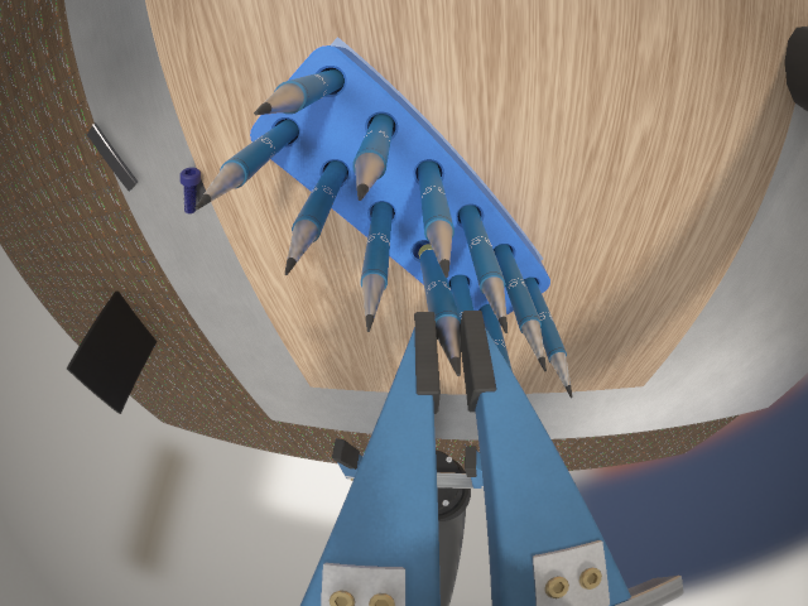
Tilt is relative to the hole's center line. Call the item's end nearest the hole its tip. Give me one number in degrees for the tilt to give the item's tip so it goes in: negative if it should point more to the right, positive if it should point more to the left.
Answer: -3°
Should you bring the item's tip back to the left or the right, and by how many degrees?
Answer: The right, 3°
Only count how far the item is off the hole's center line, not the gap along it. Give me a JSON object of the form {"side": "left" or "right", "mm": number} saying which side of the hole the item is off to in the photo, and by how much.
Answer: {"side": "right", "mm": 2.1}
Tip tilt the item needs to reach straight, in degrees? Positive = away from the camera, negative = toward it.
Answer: -17°
